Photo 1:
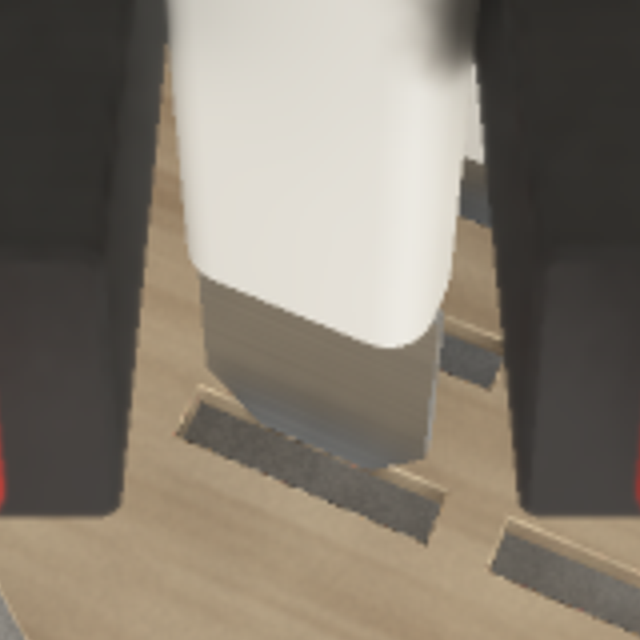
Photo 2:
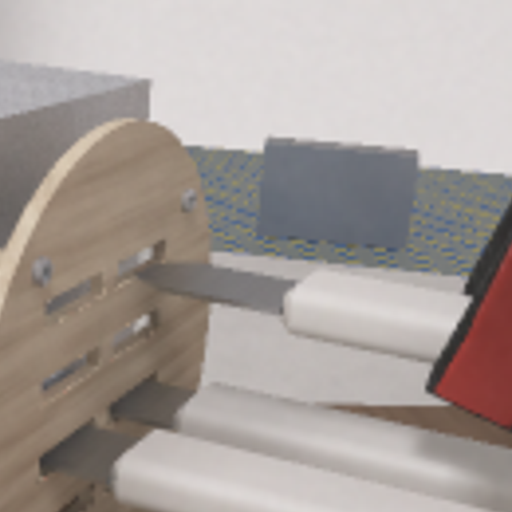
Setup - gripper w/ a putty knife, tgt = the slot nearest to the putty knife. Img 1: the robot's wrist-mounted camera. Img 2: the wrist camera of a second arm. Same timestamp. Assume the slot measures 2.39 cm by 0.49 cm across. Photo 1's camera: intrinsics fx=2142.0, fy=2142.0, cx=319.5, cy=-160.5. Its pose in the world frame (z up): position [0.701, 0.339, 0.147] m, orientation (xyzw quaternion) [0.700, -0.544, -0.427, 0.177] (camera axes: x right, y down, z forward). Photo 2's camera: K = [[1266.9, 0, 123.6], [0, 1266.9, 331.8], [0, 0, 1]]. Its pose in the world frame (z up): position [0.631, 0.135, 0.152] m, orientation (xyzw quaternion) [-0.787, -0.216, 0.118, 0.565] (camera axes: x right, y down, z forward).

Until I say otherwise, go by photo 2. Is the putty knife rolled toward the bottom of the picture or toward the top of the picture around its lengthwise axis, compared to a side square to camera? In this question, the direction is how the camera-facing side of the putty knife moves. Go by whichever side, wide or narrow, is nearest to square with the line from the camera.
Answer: Down

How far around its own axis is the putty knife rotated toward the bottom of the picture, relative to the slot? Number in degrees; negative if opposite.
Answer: 0

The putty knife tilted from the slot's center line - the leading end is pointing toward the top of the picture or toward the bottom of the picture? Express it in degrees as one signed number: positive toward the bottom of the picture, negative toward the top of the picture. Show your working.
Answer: Leading end at (145, 269)
50 mm back along its center line: (380, 316)
If it were straight, that would be at (380, 315)
The difference has a component of 0.7 px toward the bottom of the picture
At about 5.19 px/mm, that's 0.7 / 5.19 = 0.1 mm
Its tail end leans asin(0.1 / 50) = 0° that way
So: 0

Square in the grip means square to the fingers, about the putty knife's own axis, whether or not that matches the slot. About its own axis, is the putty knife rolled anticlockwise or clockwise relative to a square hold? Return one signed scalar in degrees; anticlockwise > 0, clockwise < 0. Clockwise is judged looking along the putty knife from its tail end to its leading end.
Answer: -24

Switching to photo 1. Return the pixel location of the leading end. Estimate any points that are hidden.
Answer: (316, 444)

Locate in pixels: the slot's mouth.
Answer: (309, 462)

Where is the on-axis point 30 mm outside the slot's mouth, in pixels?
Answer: (308, 306)

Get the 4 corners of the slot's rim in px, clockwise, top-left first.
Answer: (199, 386), (446, 491), (425, 542), (175, 434)

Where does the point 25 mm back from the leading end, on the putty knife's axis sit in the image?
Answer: (317, 315)

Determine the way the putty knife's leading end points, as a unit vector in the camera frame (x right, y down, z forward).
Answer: [0.00, 0.63, 0.78]

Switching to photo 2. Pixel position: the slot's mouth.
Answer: (142, 262)

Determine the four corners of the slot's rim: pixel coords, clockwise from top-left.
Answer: (118, 264), (166, 238), (165, 260), (116, 287)

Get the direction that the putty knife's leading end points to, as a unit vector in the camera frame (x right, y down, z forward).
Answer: [-0.90, -0.20, 0.39]

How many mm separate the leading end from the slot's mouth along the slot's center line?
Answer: 0.7 mm

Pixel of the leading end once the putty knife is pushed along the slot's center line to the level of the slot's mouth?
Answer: (142, 269)

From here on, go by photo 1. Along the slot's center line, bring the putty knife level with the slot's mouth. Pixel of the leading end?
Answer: (316, 447)
